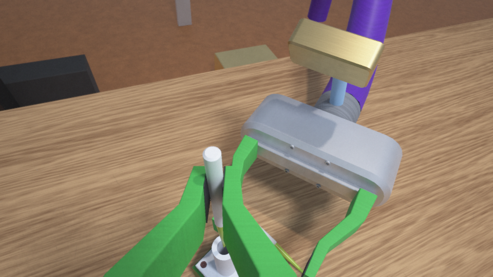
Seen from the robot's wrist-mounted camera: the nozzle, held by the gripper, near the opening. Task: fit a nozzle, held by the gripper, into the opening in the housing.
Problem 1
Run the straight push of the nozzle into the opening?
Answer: Yes. It's lined up and straight, so guide it straight in.
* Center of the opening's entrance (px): (224, 247)
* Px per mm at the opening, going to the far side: 1.3
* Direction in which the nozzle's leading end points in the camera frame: [-0.02, 0.62, 0.78]
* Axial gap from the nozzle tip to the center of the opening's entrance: 6.2 mm
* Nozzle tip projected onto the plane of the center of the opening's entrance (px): (224, 248)
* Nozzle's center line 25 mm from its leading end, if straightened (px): (222, 234)
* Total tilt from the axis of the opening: 0 deg
